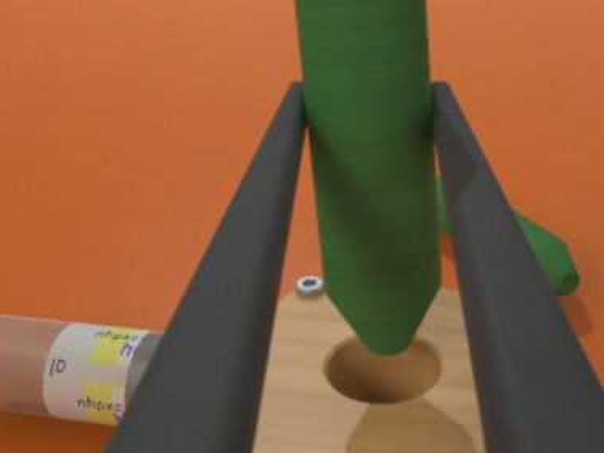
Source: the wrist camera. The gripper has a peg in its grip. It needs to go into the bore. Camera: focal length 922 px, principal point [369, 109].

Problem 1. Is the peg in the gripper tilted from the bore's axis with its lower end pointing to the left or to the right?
right
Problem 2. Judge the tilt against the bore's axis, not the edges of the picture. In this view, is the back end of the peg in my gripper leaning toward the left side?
Yes
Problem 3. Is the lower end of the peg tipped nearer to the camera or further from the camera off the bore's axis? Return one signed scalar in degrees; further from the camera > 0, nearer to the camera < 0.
-1
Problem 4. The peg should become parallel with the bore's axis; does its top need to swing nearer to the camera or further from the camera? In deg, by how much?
nearer, 1°
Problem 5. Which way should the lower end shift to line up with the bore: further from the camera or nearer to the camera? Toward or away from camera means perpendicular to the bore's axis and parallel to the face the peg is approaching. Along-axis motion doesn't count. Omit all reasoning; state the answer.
further
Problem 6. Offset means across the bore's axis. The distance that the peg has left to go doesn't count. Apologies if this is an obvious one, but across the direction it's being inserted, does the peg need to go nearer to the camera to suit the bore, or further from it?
further
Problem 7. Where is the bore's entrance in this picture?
[383, 364]
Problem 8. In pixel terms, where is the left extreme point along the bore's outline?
[326, 366]
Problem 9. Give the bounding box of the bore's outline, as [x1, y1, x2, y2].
[326, 331, 441, 401]
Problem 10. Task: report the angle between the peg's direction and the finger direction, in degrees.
93°
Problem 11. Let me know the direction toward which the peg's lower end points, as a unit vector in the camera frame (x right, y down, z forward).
[0.08, 0.94, 0.32]
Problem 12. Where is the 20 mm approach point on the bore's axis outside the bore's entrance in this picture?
[379, 263]
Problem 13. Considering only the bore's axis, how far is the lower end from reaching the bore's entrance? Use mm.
6.4 mm
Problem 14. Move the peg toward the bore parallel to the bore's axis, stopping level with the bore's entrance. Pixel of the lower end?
[389, 374]
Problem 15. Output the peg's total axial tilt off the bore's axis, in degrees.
3°
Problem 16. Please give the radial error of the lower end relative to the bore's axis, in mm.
3.0 mm
